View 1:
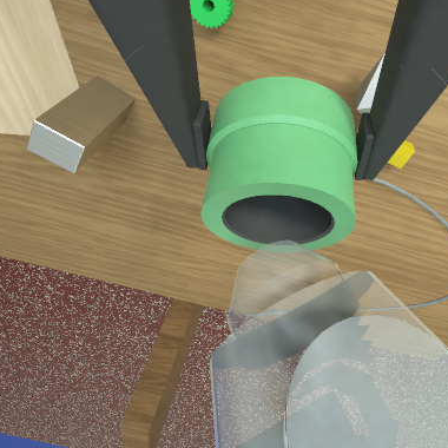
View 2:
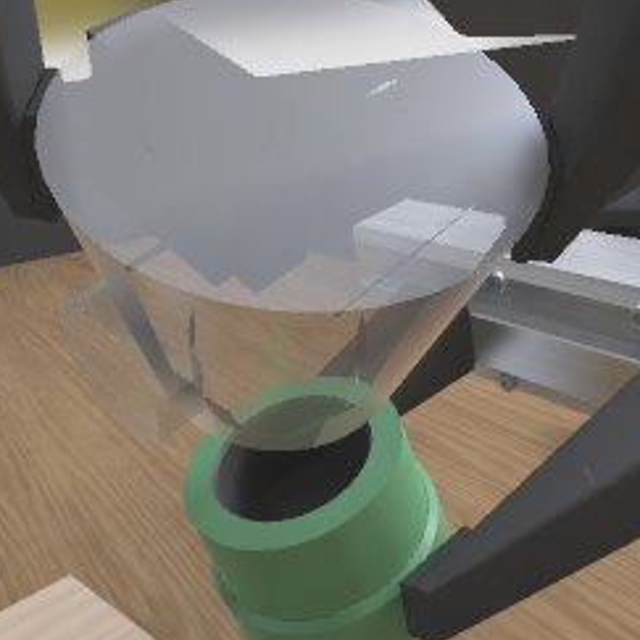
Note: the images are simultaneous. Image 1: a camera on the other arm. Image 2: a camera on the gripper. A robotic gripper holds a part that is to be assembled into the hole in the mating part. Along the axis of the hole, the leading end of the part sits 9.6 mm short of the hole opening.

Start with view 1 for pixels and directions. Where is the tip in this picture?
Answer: [268, 259]

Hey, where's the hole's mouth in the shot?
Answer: [278, 223]

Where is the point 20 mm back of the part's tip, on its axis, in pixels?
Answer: [311, 351]

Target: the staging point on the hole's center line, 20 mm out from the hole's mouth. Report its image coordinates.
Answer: [272, 312]

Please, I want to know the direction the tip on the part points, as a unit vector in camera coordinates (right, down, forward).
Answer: [-0.44, -0.71, 0.54]

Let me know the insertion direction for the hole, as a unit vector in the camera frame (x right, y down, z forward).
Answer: [0.03, -0.82, 0.57]

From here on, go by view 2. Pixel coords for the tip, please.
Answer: [272, 396]

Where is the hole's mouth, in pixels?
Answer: [290, 453]

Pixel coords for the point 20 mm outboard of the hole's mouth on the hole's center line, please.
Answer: [246, 354]

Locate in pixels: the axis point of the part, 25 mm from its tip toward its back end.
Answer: [281, 289]

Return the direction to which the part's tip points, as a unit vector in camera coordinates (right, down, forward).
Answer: [-0.07, 0.70, 0.71]

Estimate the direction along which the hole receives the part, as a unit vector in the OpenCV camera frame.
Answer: [0.31, 0.84, 0.44]

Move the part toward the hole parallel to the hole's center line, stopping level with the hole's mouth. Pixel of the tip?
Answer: [292, 441]

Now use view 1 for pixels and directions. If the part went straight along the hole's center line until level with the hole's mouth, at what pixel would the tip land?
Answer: [271, 219]

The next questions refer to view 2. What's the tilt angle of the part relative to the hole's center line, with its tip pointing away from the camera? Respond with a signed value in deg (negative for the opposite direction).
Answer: 24

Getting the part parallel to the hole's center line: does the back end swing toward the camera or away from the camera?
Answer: Away

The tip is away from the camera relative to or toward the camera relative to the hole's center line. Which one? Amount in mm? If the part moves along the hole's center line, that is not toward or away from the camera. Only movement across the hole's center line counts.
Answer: 2.4 mm away

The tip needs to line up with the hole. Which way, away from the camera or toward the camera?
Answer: Toward

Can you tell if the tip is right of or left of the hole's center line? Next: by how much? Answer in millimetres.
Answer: 1.0 mm right

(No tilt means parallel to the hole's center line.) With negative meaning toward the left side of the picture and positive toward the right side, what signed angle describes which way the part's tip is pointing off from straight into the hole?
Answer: -15°

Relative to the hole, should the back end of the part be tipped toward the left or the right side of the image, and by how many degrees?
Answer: Toward the left side, 15 degrees

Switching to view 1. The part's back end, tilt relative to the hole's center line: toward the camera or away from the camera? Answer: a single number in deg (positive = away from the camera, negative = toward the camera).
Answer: -5

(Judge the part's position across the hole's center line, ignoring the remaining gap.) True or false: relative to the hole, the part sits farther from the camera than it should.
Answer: False

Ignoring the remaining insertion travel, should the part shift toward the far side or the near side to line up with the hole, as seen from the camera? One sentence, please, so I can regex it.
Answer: It should shift toward the far side.
